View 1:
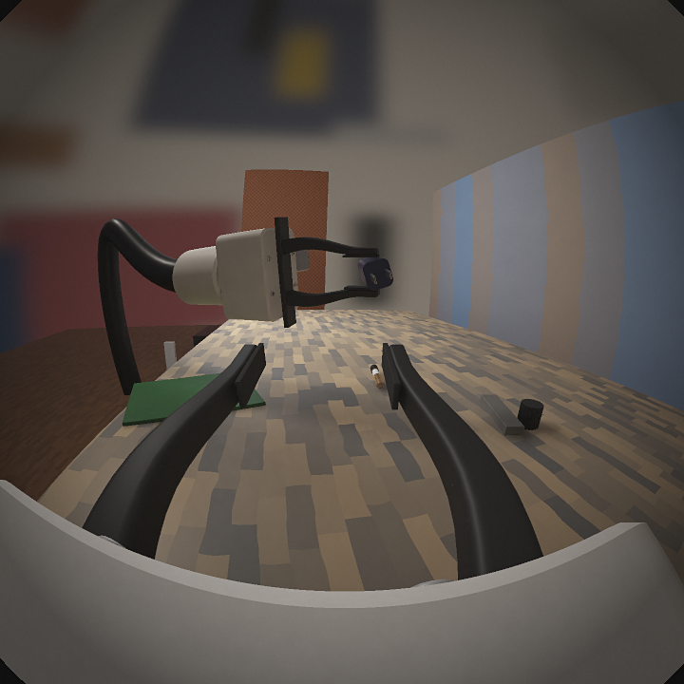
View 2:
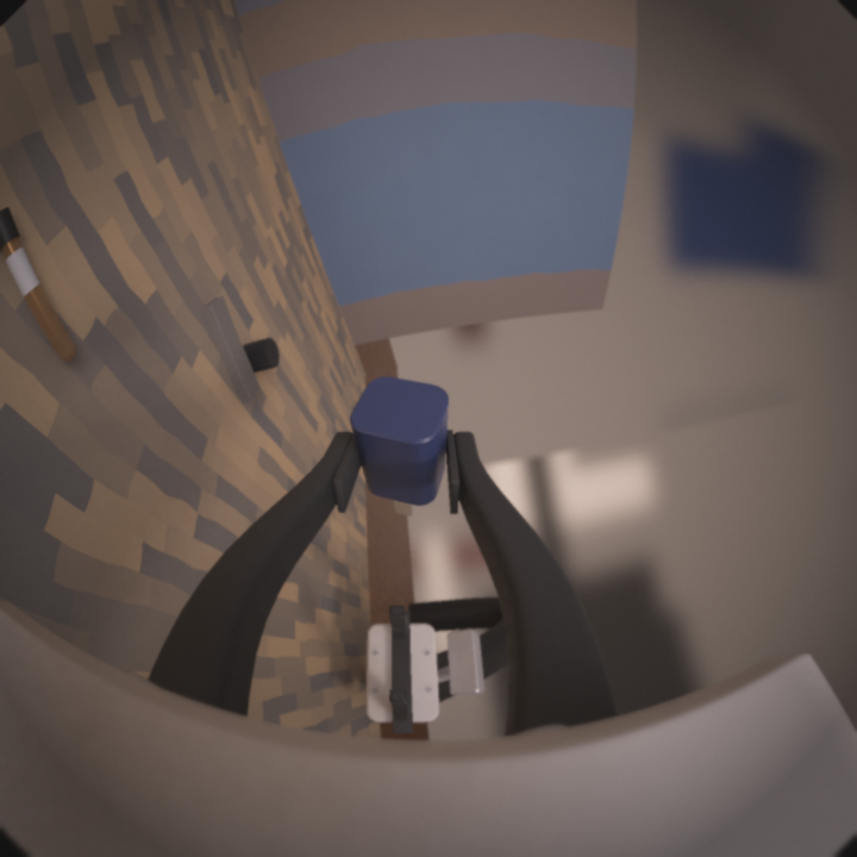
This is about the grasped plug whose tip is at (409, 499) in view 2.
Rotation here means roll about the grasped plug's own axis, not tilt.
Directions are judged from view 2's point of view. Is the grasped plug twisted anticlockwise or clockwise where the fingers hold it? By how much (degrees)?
clockwise, 15°
